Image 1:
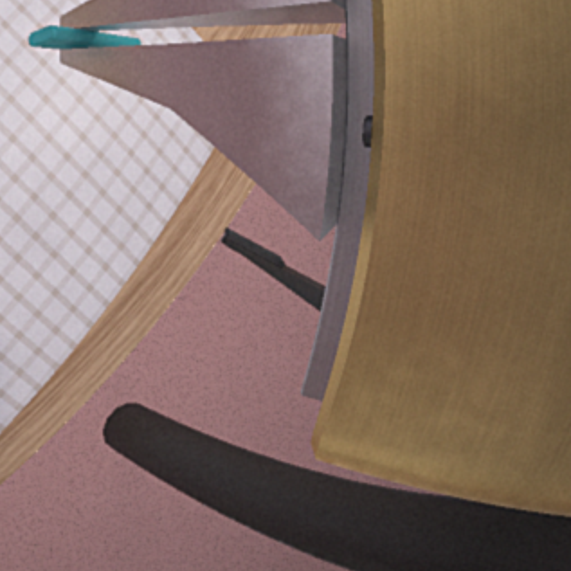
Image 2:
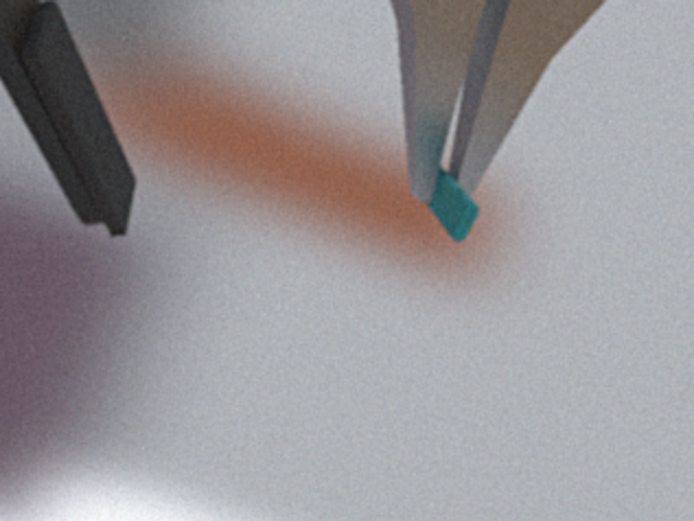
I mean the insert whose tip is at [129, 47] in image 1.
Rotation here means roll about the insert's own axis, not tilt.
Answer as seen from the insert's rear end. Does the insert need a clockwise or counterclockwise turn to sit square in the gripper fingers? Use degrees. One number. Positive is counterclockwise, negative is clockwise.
-15

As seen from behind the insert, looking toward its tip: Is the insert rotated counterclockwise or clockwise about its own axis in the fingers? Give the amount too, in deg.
15° counterclockwise

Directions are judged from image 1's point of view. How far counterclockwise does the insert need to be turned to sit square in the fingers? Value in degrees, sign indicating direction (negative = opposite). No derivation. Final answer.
-15
